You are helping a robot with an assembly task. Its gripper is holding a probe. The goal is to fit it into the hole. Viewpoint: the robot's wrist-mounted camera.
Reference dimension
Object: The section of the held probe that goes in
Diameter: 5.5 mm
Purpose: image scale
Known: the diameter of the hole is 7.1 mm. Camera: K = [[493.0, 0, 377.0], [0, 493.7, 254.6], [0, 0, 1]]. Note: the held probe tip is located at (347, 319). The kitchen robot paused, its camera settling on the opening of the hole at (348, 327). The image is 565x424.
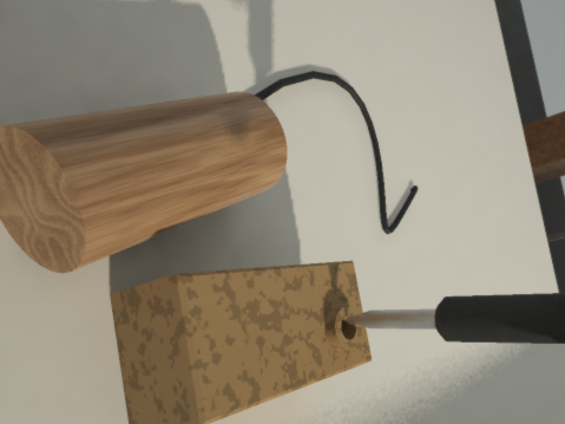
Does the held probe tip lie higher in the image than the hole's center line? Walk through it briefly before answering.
Leading end at (347, 319), hole at (348, 327)
Gap along the axis ≈ 0.2 mm
Pushed straight in, it lands at (346, 319)
Its miss has a component of 8.4 px up in the image
Scale that way ≈ 3.4 px/mm
Offset = 8.4 / 3.4 = 2.5 mm
Final answer: yes

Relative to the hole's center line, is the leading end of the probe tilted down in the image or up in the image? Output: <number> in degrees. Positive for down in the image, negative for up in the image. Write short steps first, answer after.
Leading end at (347, 319)
50 mm back along its center line: (518, 318)
If it were straight, that would be at (509, 291)
The difference has a component of 28.1 px down in the image
At about 4.13 px/mm, that's 28.1 / 4.13 = 6.8 mm
Its back end leans asin(6.8 / 50) = 8° that way, so its leading end points up in the image
Final answer: -8

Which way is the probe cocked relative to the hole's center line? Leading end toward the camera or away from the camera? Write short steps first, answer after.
If it were straight, the probe would be seen about 52° from end-on
It's seen about 58° from end-on
Its back end leans 58 - 52 = 6° away from the camera, so its leading end points toward the camera
Final answer: toward
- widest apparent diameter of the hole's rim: 24 px
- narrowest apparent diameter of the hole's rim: 15 px
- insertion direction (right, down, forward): [-0.82, 0.20, 0.54]
